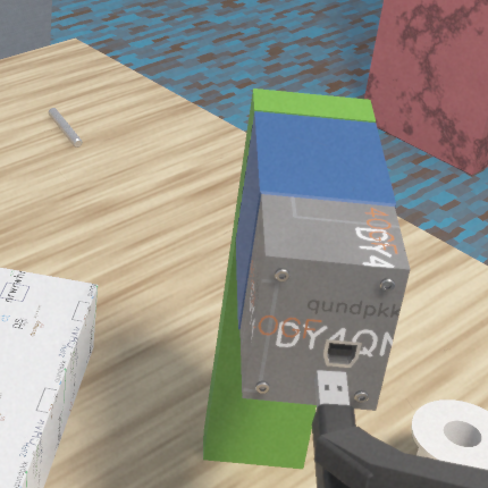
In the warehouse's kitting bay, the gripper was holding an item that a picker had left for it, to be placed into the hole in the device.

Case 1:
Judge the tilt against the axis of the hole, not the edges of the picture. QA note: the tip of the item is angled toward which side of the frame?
Right

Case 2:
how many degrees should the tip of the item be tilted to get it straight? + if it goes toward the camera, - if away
-16°

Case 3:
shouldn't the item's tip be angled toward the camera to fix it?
no

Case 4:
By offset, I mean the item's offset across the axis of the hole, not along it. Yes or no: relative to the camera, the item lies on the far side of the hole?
No

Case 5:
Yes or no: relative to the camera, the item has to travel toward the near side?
No

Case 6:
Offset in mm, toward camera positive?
8.4 mm

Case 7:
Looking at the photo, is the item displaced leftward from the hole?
Yes

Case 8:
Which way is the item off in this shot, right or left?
It's off to the left.
